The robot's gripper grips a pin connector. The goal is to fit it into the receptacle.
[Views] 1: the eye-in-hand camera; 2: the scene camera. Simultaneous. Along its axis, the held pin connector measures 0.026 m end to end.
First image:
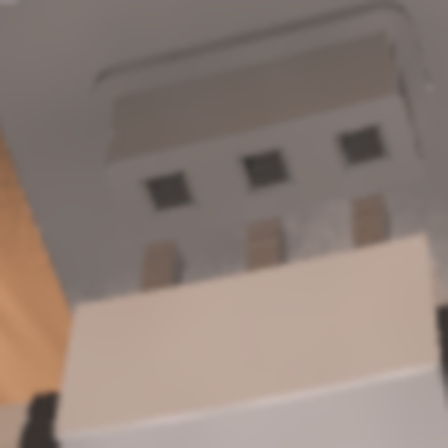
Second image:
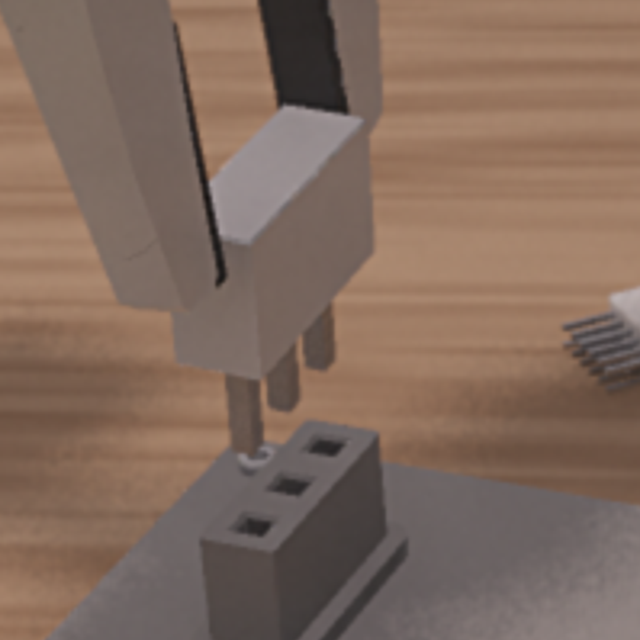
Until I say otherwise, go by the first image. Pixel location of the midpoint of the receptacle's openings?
[265, 173]
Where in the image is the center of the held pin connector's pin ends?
[267, 233]
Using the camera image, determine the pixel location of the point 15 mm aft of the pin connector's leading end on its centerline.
[265, 353]
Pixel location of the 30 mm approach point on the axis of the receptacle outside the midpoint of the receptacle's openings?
[273, 391]
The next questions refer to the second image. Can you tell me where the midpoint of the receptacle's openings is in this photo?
[290, 483]
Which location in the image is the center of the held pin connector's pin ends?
[284, 404]
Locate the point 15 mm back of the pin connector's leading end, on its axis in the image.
[274, 271]
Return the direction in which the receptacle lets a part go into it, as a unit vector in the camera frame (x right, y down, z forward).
[0.11, 0.86, 0.50]
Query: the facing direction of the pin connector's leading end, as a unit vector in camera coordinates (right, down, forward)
[0.09, 0.83, 0.55]
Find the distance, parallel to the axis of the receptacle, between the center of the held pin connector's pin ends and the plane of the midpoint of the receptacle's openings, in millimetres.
9 mm
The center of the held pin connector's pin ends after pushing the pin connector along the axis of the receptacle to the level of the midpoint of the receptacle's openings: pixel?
[292, 484]
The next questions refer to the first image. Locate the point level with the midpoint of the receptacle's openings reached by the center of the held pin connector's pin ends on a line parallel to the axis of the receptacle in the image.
[265, 175]
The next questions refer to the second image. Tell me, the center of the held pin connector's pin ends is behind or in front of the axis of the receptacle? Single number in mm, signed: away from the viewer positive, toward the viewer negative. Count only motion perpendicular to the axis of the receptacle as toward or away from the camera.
0
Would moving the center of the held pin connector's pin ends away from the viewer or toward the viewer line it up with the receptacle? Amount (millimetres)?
0 mm
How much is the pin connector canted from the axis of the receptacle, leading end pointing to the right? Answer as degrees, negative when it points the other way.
-1
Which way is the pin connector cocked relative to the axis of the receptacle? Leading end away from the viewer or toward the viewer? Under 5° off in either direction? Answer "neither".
neither
